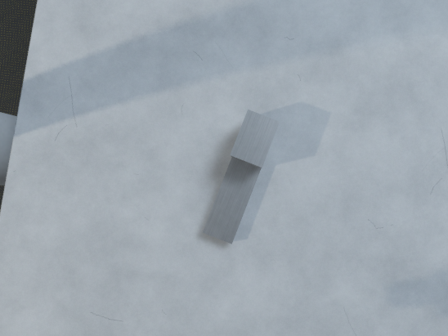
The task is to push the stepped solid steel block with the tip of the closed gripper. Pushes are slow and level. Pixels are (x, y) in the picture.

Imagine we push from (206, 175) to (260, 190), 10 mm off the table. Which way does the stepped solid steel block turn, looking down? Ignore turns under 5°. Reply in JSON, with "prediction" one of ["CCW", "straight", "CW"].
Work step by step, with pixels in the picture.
In the picture, it goes mostly right.
The center of mass is at (246, 161).
The push's line passes below the center of mass.
Pushing right, below the center of mass, turns it counterclockwise.
Answer: {"prediction": "CCW"}
